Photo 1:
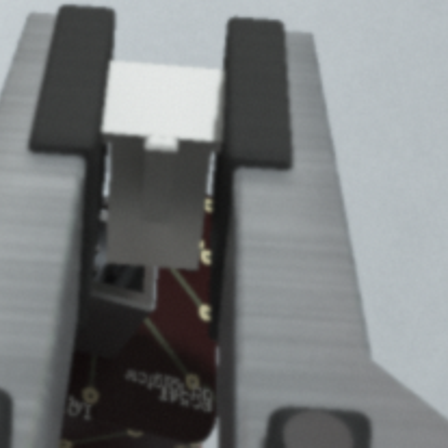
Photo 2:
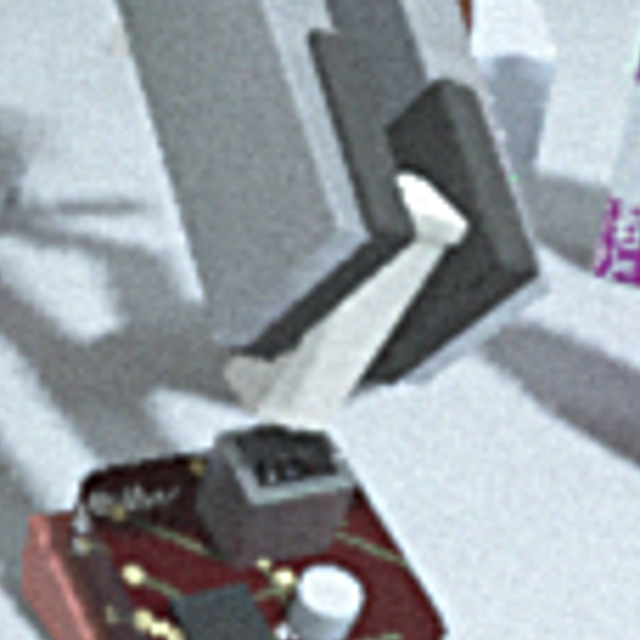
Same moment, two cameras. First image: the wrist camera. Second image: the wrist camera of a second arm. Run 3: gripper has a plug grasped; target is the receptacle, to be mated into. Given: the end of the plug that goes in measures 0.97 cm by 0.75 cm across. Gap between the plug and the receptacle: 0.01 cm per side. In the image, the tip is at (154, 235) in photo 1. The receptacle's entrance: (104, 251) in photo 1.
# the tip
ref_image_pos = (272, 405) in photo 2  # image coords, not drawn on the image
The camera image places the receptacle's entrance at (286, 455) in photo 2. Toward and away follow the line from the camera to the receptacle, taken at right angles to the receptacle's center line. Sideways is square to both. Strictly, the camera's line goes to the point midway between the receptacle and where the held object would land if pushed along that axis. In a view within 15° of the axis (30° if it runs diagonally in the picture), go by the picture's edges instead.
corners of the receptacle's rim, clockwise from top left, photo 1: (65, 209), (147, 232), (143, 293), (58, 270)
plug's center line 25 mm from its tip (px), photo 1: (164, 105)
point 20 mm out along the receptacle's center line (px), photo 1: (177, 150)
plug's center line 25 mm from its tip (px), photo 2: (401, 199)
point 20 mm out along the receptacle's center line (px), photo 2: (337, 314)
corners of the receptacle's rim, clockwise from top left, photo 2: (232, 437), (311, 424), (341, 473), (261, 488)
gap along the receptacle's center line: 7.0 mm
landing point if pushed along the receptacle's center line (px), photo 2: (256, 452)
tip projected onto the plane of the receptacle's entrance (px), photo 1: (129, 268)
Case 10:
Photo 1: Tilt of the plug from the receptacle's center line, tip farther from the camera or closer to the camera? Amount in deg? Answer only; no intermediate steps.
farther, 15°
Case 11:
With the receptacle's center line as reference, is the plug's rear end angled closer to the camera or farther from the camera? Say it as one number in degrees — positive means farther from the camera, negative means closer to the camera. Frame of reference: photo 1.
-15
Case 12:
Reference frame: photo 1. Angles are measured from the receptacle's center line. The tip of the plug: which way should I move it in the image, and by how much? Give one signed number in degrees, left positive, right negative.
16°
